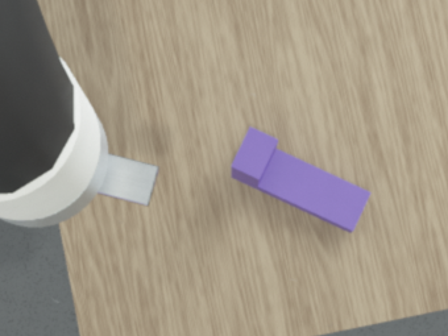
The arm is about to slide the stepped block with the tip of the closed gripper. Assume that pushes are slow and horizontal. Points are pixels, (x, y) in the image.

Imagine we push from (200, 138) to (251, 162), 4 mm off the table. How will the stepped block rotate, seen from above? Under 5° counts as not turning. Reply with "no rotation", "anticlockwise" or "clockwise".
no rotation

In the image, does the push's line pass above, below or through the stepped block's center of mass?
Through it

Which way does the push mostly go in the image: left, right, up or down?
right
